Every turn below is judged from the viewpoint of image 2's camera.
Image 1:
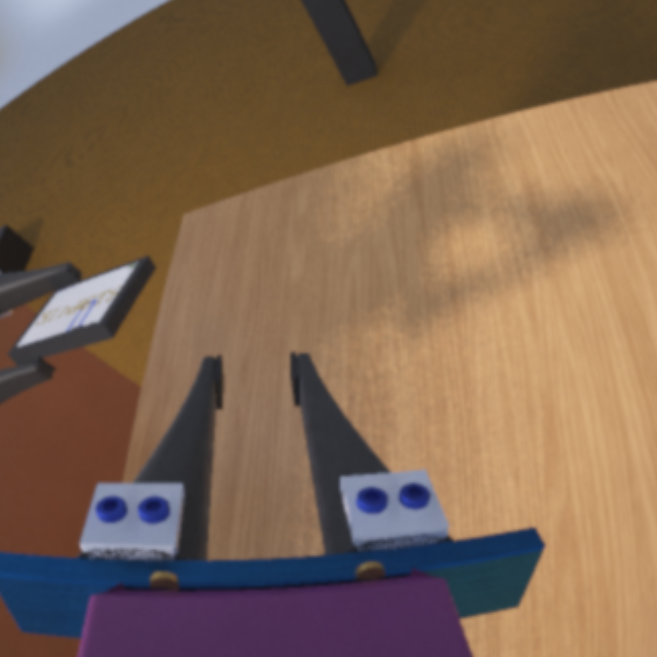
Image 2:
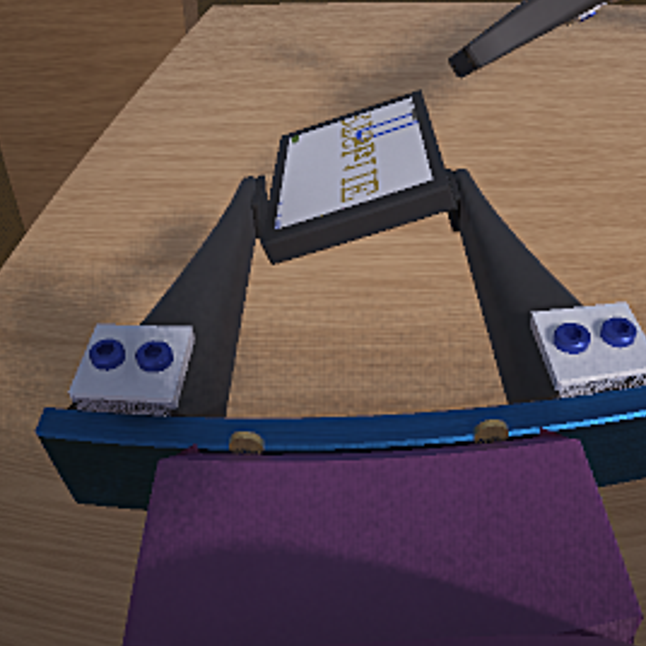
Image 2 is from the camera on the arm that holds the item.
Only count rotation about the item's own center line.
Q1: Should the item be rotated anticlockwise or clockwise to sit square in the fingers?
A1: clockwise
